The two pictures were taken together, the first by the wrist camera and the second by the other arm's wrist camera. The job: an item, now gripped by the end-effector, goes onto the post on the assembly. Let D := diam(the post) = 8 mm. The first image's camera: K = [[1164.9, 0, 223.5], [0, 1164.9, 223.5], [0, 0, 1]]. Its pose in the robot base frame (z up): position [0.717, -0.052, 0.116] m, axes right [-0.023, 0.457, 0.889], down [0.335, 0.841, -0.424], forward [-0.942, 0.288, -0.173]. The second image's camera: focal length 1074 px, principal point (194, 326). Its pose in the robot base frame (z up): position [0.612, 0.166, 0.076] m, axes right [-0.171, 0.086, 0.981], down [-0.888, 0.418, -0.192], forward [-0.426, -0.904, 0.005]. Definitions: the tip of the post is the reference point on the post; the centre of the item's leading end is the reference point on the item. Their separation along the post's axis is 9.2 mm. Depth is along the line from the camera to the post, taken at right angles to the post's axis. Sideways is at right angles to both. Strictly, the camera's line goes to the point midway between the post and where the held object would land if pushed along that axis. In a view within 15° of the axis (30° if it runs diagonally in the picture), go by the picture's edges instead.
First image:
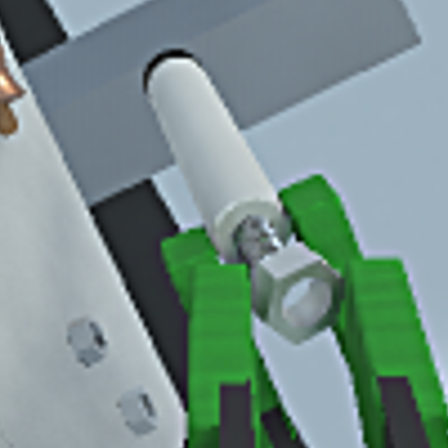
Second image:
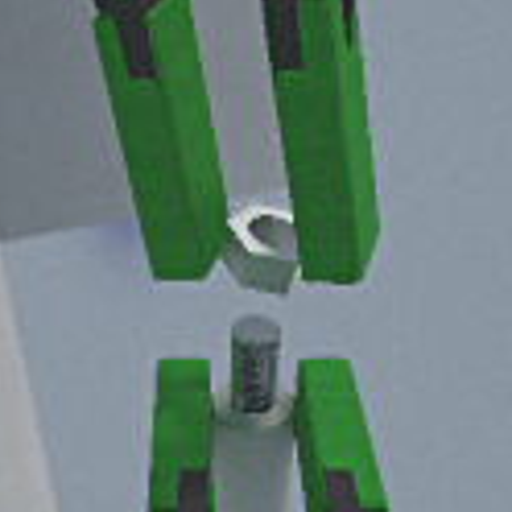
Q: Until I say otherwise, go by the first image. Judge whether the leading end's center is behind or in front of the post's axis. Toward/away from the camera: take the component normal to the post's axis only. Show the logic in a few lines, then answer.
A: The first image: leading end at (286, 283), post at (273, 275)
The second image: leading end at (264, 267), post at (256, 327)
Let g be the gap along the axis, d the offset away from the first image's camera, and s the offset to the right in the first image
s ≈ 1.3 mm
In the first image it looks 2.1 mm out along the axis: 0.53 g + 0.85 d - 0.01 s = 2.1
In the second image it looks 9.4 mm out along the axis: 0.8 g - 0.59 d + 0.09 s = 9.4
Solving: g = 9.2 mm, d = -3.3 mm
So: in front
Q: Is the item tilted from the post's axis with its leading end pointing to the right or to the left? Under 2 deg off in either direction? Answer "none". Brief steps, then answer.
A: Leading end at (286, 283)
10 mm back along its center line: (317, 312)
If it were straight, that would be at (303, 315)
The difference has a component of 13.6 px to the right
At about 6.69 px/mm, that's 13.6 / 6.69 = 2.0 mm
Its rear end leans asin(2.0 / 10) = 12° that way, so its leading end points to the left
So: left
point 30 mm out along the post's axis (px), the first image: (323, 374)
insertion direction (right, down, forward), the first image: [-0.20, -0.44, 0.88]
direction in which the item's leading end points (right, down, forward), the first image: [-0.41, -0.40, 0.82]
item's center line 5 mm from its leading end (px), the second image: (272, 241)
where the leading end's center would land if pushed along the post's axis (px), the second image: (262, 315)
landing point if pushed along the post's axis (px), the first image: (272, 256)
